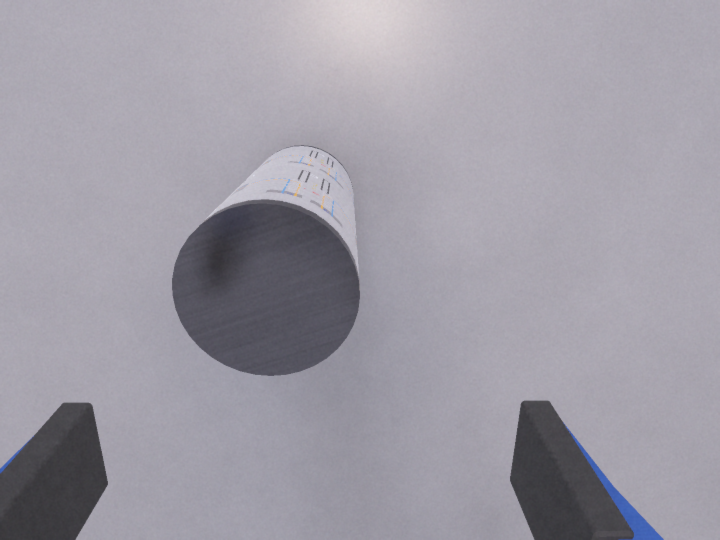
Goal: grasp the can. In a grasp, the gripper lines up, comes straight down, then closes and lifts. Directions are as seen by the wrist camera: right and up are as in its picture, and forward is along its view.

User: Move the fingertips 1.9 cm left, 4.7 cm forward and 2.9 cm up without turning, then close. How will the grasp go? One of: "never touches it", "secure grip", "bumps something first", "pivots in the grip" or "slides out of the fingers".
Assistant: secure grip

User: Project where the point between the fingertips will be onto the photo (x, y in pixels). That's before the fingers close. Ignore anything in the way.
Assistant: (262, 289)

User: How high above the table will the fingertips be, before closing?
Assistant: 13.0 cm

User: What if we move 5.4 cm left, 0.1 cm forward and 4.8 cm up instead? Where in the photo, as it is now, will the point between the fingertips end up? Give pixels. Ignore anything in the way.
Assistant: (42, 202)

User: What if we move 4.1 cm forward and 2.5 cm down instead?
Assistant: (324, 483)
